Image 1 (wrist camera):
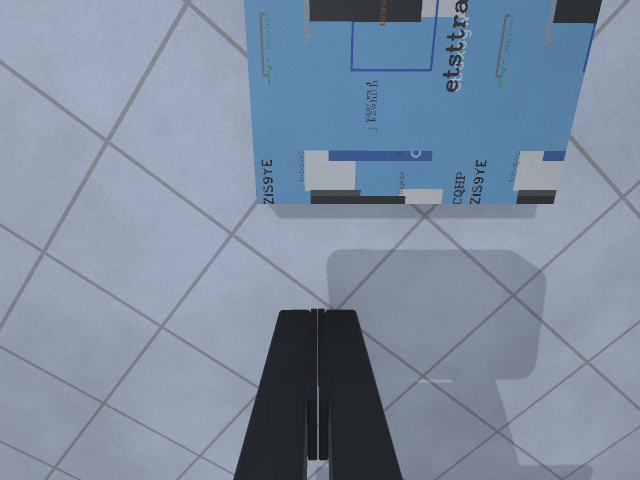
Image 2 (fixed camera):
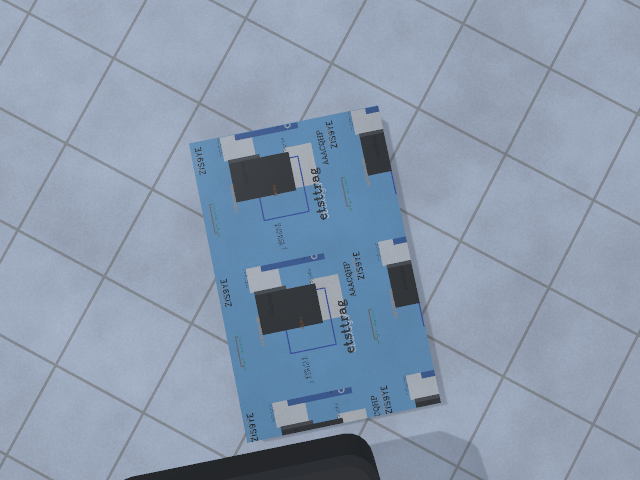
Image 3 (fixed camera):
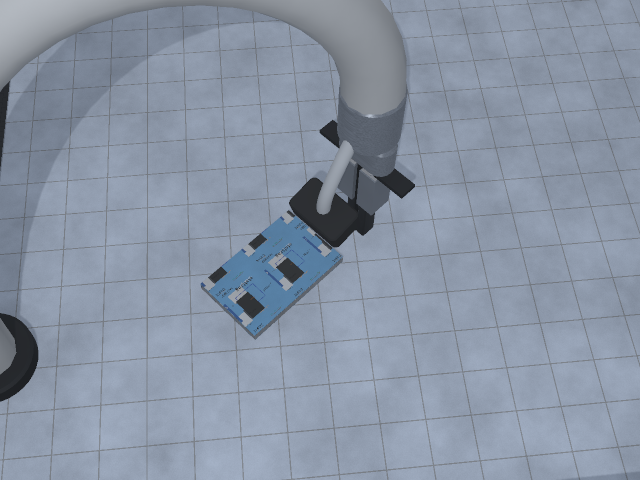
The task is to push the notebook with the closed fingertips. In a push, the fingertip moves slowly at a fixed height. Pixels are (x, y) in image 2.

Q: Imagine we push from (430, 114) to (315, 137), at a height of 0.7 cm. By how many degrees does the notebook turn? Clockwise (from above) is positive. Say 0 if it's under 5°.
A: -23
